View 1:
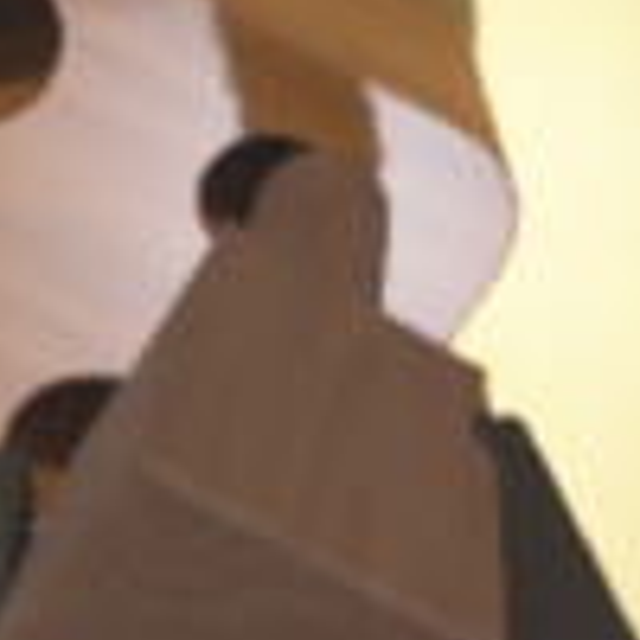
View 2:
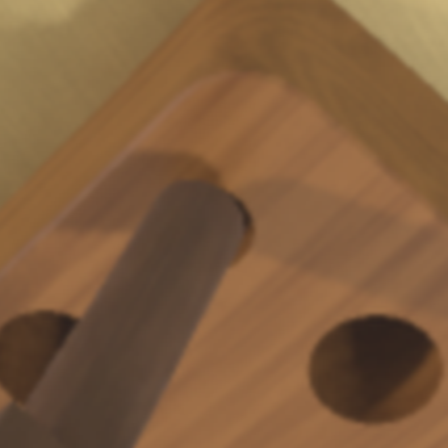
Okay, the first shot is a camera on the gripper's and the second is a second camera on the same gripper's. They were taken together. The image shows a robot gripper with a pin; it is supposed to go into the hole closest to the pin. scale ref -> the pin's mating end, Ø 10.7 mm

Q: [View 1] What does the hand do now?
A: Swing the pin's rear end 4.4° to the right and 8.8° further from the camera, pivoting on its leading end. Shift the pin 0.0045 m to the left. Then guide it straight in.

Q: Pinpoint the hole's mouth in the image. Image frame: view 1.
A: (267,199)

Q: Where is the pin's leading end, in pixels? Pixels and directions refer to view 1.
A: (324,211)

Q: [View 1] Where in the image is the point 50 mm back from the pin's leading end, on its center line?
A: (277,421)

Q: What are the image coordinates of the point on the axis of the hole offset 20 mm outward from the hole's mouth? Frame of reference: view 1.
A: (268,303)

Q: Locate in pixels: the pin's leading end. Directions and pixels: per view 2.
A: (201,214)

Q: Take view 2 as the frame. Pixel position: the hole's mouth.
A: (204,229)

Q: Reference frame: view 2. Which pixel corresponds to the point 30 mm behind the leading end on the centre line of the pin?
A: (108,377)

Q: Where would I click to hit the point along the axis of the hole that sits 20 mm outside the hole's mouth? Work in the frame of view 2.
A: (179,326)

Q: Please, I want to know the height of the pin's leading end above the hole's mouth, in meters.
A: 0.0043 m

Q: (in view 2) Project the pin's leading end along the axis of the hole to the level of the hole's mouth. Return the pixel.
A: (206,195)

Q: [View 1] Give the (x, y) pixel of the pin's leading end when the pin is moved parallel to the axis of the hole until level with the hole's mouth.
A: (322,191)
